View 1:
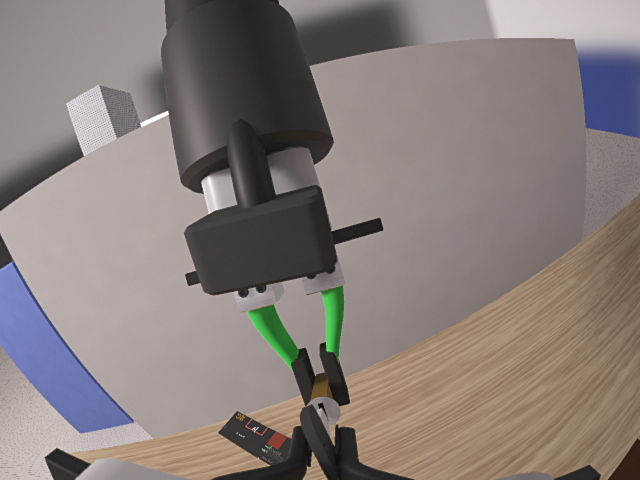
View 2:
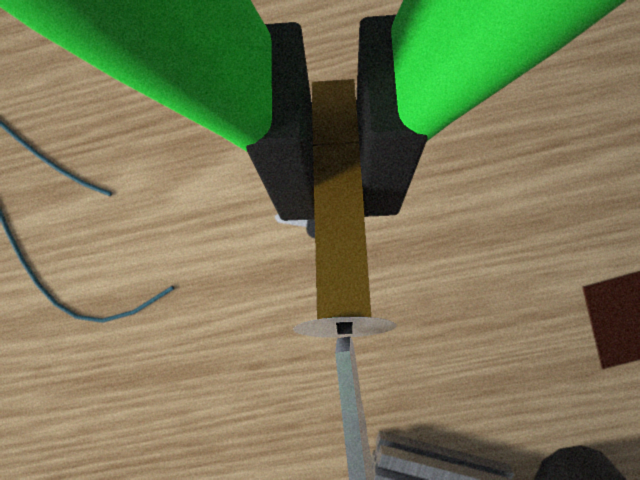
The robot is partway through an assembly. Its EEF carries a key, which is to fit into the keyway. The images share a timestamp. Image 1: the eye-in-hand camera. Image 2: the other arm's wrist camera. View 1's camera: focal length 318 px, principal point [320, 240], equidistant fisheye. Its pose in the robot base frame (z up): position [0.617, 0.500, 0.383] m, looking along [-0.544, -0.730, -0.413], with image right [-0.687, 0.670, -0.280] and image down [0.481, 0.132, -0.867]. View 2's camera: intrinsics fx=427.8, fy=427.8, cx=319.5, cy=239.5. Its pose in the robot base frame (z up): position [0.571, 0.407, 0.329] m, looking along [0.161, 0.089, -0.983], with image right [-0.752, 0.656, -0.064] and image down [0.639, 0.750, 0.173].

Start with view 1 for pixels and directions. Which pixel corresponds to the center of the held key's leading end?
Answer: [323, 416]
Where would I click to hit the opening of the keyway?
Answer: [323, 412]
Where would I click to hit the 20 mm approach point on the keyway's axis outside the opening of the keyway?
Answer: [320, 433]
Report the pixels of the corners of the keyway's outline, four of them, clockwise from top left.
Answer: [317, 403], [322, 402], [328, 420], [323, 421]
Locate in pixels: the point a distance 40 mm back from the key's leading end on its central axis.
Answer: [322, 446]
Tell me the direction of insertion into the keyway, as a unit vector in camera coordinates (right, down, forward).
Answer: [0.05, 0.13, 0.99]
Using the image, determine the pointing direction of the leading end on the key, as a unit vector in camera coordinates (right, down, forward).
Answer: [0.02, 0.31, 0.95]
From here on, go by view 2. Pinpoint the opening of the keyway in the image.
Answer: [344, 328]
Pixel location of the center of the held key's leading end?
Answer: [345, 340]
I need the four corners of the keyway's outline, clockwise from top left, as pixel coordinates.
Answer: [335, 322], [352, 321], [352, 333], [337, 334]
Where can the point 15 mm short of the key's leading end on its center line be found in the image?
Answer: [359, 457]
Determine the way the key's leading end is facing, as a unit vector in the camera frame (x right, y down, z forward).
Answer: [-0.09, -0.84, 0.54]
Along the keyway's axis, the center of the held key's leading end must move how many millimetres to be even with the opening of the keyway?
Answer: 1.5 mm
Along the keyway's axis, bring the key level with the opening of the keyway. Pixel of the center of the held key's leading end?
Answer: [344, 329]
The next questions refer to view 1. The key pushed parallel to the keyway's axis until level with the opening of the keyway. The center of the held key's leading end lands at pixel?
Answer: [323, 414]
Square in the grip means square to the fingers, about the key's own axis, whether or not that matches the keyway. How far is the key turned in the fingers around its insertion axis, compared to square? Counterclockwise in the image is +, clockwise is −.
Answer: 26°
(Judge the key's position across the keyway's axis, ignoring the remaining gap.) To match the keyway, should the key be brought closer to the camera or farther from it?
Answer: Closer
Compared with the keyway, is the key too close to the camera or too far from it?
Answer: Too far
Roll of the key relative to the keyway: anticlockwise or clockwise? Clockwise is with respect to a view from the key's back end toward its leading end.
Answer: anticlockwise
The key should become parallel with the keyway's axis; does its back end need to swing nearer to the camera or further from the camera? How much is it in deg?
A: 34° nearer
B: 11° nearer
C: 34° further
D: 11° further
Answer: D
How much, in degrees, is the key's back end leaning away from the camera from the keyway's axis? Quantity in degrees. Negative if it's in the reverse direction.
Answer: -11
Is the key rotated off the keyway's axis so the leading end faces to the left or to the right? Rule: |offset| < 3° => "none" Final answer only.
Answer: none
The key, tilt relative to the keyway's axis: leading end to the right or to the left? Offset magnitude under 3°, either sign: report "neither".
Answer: neither
